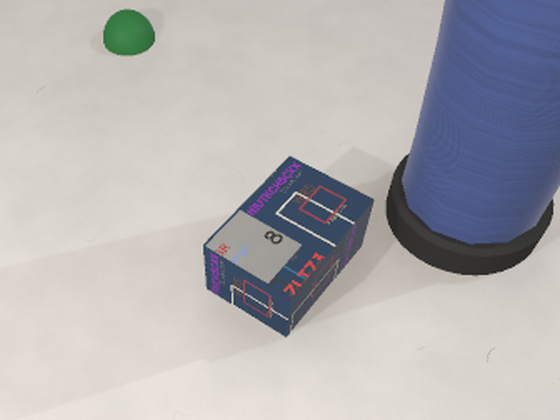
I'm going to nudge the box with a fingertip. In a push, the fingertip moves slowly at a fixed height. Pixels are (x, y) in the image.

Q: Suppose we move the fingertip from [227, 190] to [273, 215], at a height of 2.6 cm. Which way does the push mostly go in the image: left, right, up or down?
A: right

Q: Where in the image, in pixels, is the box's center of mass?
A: [287, 245]

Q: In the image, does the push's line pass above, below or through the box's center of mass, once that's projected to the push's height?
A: Above it

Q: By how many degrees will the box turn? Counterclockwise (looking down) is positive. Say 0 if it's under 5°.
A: -8
